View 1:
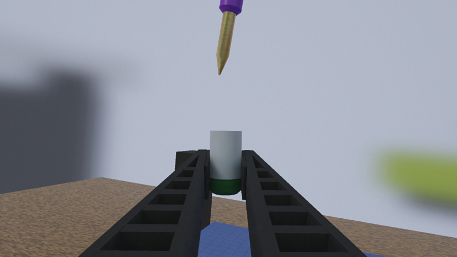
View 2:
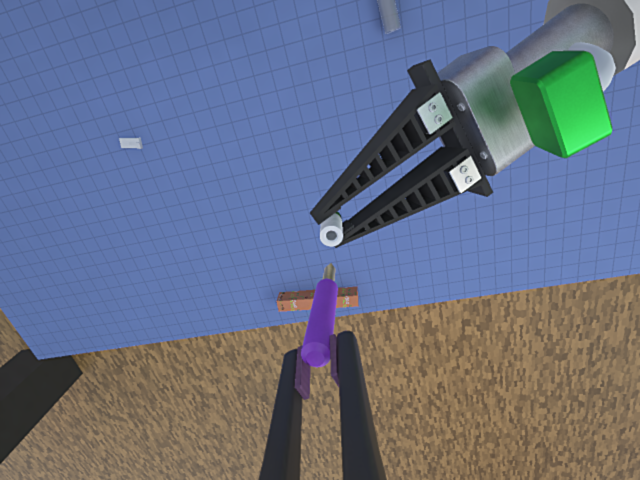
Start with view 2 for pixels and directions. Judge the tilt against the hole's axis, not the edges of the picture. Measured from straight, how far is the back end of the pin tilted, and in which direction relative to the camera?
8°, toward the camera
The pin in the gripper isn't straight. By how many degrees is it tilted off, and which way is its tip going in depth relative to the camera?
8°, tip away from the camera
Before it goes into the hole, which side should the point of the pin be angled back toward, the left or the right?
It should be angled back toward the left.
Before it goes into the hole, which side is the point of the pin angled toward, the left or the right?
It's angled toward the right.
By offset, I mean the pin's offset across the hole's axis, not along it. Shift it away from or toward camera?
Toward
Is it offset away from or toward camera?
Away
